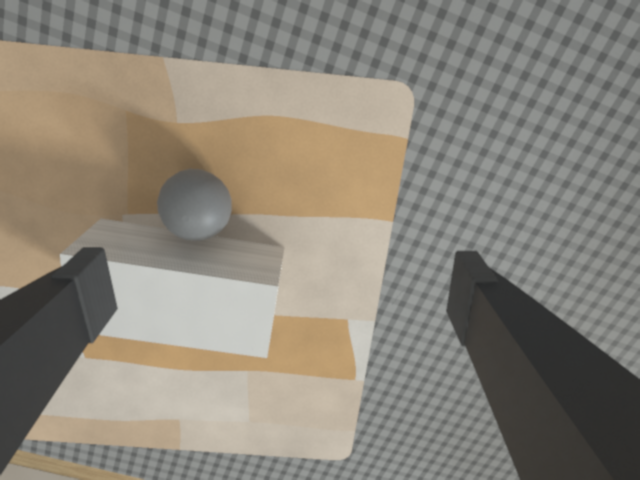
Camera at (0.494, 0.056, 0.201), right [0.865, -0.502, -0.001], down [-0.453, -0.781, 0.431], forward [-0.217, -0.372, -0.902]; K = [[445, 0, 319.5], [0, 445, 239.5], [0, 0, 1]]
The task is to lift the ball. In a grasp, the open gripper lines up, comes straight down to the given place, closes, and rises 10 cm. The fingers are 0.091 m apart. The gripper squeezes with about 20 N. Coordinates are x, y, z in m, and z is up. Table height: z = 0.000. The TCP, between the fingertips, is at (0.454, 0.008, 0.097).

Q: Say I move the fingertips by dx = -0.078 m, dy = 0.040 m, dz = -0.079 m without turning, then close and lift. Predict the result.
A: A finger hits the ball on the way in.

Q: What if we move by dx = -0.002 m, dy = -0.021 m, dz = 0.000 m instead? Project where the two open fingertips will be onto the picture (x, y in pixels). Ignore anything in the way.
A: (157, 336) and (473, 338)

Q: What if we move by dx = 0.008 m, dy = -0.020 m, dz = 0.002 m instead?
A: (180, 324) and (507, 326)

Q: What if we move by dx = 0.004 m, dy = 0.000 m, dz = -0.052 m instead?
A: (179, 203) and (423, 205)

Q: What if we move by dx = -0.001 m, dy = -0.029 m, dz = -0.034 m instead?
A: (203, 291) and (455, 293)

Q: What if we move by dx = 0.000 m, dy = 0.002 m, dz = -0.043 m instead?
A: (158, 212) and (415, 215)
